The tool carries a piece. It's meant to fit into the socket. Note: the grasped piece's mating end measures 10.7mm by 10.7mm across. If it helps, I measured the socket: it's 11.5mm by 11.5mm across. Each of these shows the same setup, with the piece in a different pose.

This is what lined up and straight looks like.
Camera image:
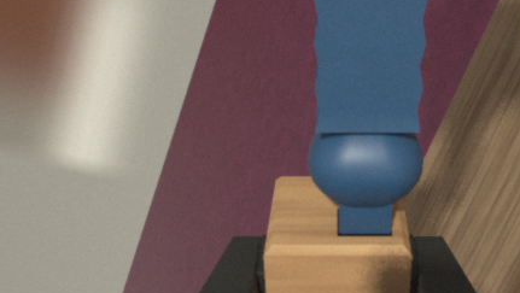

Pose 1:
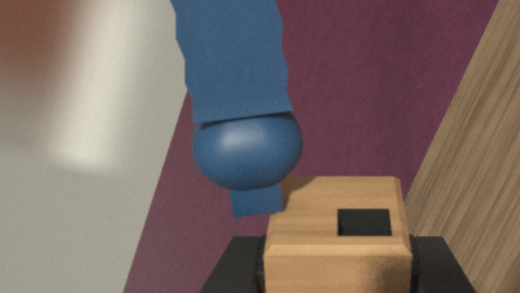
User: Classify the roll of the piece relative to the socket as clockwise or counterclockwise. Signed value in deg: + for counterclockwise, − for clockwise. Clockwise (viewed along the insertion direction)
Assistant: +9
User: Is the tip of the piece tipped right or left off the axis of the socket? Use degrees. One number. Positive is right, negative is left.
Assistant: +4
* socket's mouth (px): (364, 221)

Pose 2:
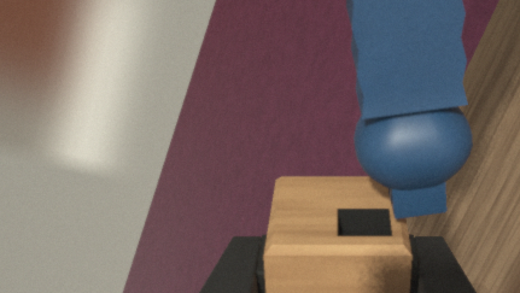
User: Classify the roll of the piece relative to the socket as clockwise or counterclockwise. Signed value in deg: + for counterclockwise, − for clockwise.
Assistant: +3
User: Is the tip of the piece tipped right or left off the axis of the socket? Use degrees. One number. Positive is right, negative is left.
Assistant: +7
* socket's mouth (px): (364, 221)

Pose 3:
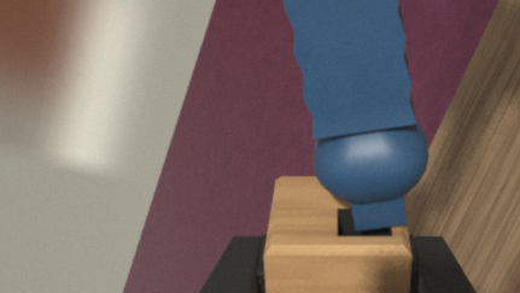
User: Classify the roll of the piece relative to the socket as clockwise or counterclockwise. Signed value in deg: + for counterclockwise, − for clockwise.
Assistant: -1
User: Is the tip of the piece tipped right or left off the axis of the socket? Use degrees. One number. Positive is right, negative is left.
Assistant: +10
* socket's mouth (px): (364, 221)

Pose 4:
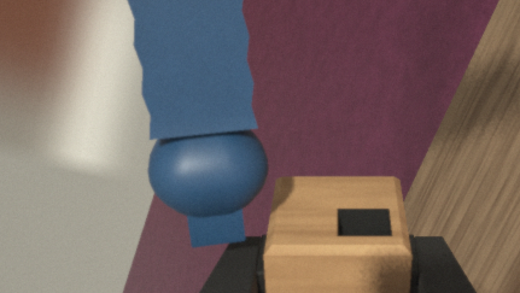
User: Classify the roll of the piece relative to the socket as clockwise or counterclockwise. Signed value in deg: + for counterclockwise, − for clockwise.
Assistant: +12
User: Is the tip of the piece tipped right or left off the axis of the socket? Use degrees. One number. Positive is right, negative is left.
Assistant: +2
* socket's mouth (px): (364, 221)

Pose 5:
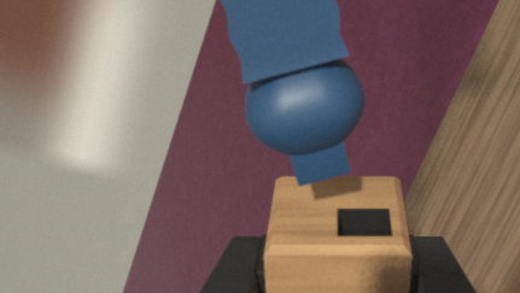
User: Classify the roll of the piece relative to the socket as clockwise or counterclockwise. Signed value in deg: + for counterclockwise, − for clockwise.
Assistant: +9
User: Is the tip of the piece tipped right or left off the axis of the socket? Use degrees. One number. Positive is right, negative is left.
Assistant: +12
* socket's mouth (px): (364, 221)

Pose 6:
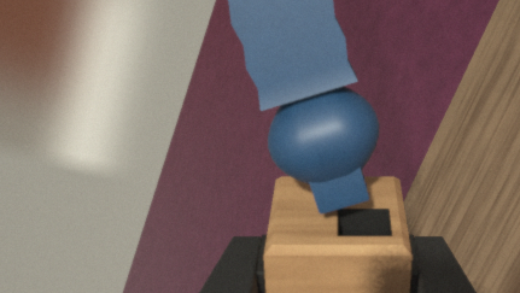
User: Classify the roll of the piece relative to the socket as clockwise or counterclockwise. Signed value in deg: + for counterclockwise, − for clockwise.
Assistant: +3
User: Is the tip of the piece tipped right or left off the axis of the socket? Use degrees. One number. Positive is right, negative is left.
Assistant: +17
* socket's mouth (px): (364, 221)

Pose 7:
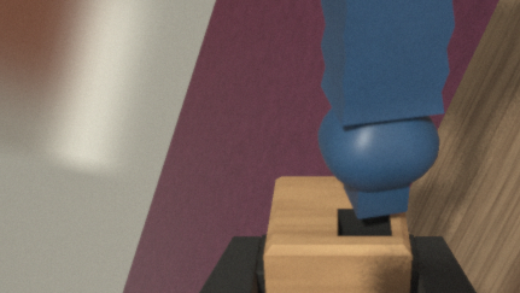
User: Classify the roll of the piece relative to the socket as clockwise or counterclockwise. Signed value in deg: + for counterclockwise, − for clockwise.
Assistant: +15
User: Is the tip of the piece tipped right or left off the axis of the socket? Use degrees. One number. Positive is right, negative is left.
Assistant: -1
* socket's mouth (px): (364, 221)
